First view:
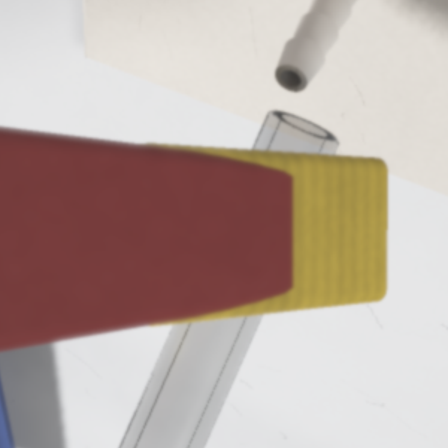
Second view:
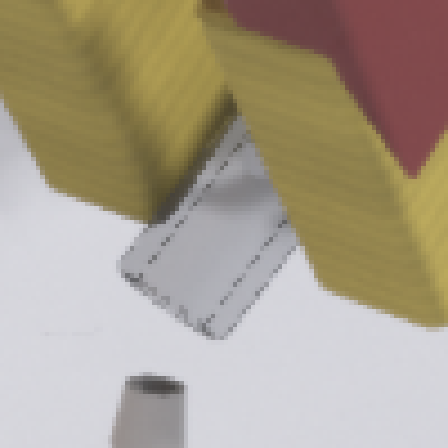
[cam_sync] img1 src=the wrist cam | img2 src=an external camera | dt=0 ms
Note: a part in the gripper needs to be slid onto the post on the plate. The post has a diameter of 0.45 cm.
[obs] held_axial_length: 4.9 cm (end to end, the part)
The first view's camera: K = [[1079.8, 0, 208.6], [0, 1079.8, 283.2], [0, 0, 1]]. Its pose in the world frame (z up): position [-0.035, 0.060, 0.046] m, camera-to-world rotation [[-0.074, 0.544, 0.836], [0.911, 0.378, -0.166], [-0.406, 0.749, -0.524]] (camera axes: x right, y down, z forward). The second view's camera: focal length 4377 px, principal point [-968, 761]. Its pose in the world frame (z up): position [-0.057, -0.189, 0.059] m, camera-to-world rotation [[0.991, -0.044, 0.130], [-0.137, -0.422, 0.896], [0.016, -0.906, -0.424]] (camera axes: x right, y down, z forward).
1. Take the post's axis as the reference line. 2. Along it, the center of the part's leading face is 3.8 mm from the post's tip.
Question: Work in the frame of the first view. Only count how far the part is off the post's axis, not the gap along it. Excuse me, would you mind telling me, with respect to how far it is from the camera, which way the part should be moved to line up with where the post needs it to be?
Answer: Nearer the camera
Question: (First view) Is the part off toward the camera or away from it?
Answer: away
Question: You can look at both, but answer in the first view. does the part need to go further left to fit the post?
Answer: yes
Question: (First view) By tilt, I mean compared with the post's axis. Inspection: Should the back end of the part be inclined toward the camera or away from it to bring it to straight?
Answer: The back end should be inclined 32° toward the camera.
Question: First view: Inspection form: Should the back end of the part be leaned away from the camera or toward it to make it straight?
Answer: The back end should be leaned 32° toward the camera.
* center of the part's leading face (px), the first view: [304, 125]
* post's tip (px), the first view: [290, 78]
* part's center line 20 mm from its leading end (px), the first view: [221, 311]
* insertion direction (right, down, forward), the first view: [0.41, -0.75, 0.52]
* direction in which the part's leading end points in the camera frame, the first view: [0.41, -0.91, 0.00]
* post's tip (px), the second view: [155, 385]
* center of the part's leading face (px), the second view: [168, 305]
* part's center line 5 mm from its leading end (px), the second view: [221, 236]
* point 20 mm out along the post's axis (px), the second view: [199, 53]
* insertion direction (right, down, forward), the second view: [-0.02, 0.91, 0.42]
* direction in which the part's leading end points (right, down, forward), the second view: [-0.54, 0.78, 0.31]
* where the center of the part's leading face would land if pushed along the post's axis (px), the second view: [160, 365]
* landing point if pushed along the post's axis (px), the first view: [318, 100]
